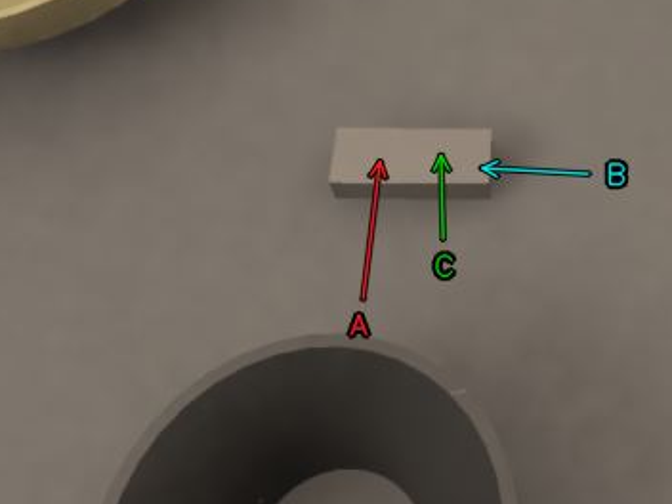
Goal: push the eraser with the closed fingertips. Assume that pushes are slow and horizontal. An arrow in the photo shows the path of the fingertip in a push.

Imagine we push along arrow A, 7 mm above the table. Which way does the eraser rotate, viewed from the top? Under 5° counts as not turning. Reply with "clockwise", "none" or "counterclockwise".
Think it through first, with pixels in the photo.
The push goes from [363, 299] to [379, 161].
In the photo, it goes mostly up.
The center of mass is at [413, 163].
The push's line passes left of the center of mass.
Pushing up, left of the center of mass, turns it clockwise.
Answer: clockwise
